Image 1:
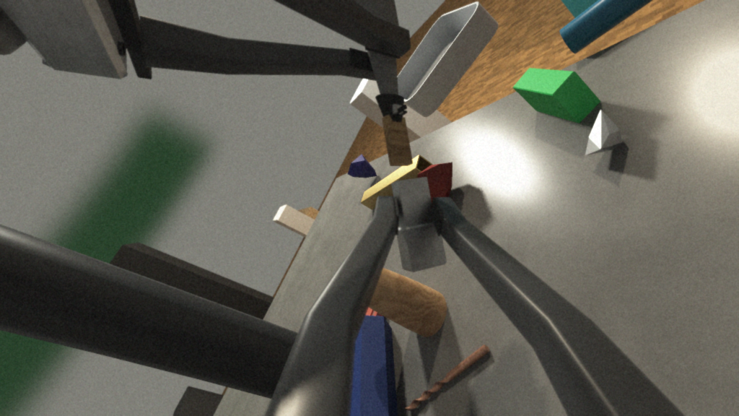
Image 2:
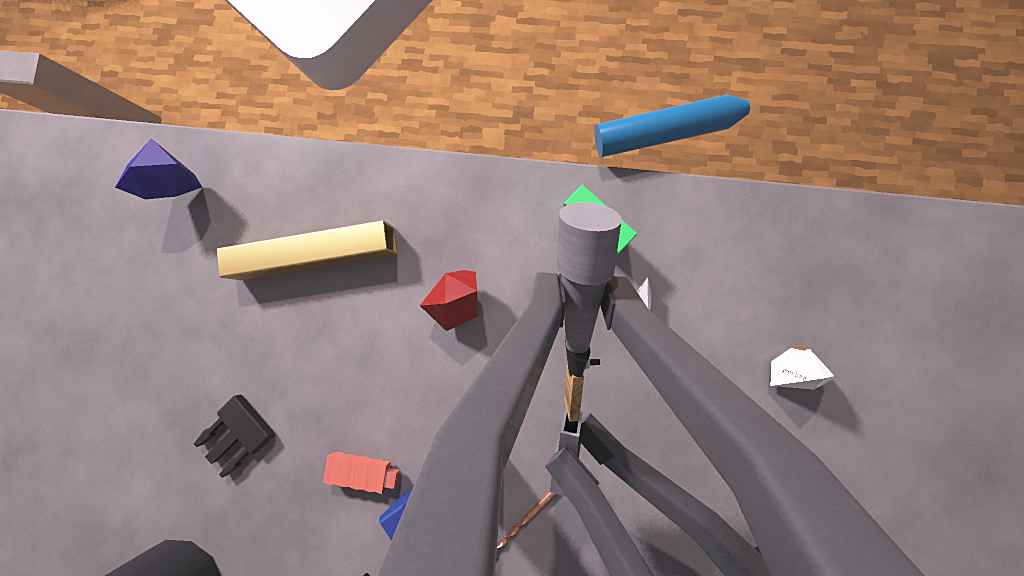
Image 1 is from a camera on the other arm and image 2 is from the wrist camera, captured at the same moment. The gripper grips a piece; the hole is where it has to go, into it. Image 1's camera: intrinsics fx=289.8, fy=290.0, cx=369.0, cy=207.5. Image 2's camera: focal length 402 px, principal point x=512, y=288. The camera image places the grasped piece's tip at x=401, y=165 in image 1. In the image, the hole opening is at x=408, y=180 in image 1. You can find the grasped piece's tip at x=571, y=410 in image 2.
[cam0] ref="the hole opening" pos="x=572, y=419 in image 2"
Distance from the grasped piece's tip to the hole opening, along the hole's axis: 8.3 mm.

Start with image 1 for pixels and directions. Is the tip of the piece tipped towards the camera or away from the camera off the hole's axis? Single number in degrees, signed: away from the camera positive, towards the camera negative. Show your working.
Tip at x=401, y=165
50 mm back along its center line: x=385, y=72
If it were straight, that would be at x=384, y=70
The difference has a component of 1.7 px away from the camera
At about 0.94 px/mm, that's 1.7 / 0.94 = 1.8 mm
Its back end leans asin(1.8 / 50) = 2° that way, so its tip points towards the camera
Answer: -2

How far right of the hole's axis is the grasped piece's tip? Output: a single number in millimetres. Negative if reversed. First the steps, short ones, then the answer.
Tip at x=401, y=165, hole at x=408, y=180
Gap along the axis ≈ 8.3 mm
Pushed straight in, it lands at x=404, y=180
Its miss has a component of 4.3 px left
Scale that way ≈ 1.98 px/mm
Offset = 4.3 / 1.98 = 2.2 mm
Answer: -2.2

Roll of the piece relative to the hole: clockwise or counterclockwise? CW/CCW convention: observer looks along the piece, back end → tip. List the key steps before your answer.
Across its tip, its midline runs from x=393, y=165 to x=410, y=165
Matched to the hole, that would run from x=391, y=166 to x=412, y=164
So it's rolled about 18° counterclockwise
Answer: Counterclockwise

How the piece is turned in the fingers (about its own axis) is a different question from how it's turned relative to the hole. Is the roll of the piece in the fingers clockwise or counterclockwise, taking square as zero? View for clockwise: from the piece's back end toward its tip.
Counterclockwise

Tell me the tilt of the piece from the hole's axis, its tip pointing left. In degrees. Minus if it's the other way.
0

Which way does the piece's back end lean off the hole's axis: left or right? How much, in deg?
0°
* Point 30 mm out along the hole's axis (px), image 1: x=398, y=122
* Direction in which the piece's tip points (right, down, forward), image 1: [0.16, 0.98, -0.07]
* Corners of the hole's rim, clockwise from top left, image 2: x=568, y=406, x=580, y=409, x=576, y=433, x=563, y=430
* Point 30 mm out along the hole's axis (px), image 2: x=579, y=370
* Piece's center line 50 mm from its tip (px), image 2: x=580, y=315
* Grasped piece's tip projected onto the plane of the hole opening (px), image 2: x=569, y=422
